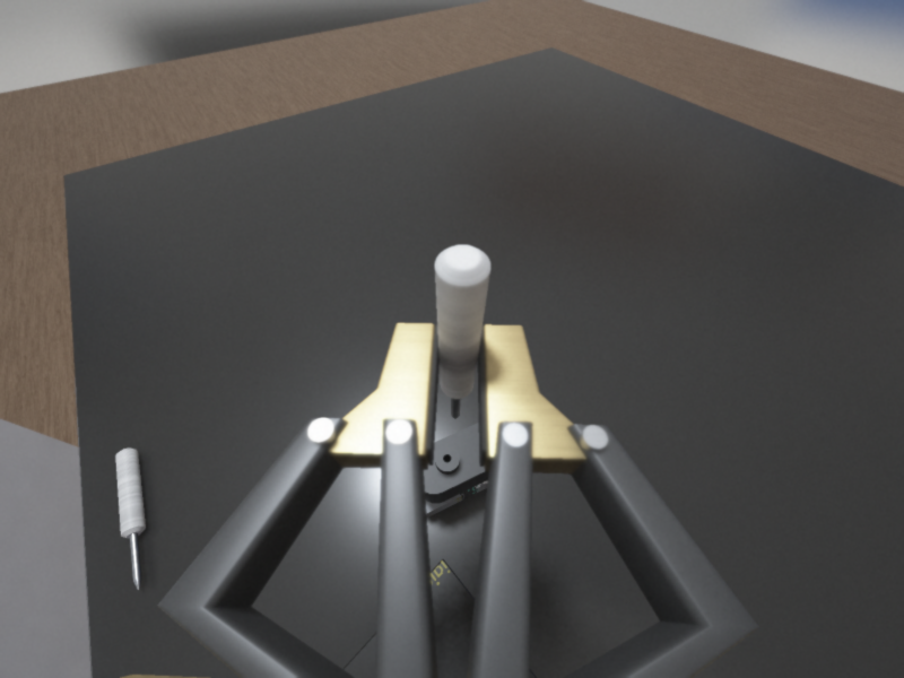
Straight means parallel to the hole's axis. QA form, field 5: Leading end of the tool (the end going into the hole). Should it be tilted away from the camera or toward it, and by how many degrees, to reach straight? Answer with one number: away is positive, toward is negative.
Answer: -2°
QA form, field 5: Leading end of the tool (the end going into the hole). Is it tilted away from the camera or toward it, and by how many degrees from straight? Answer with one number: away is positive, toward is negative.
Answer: 2°
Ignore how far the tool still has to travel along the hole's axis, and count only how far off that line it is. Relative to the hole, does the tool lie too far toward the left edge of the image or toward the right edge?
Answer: It lies too far toward the right edge.
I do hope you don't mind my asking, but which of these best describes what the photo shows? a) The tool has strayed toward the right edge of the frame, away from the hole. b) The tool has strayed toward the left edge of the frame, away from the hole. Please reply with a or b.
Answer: a
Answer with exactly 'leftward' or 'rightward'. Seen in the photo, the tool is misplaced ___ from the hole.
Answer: rightward
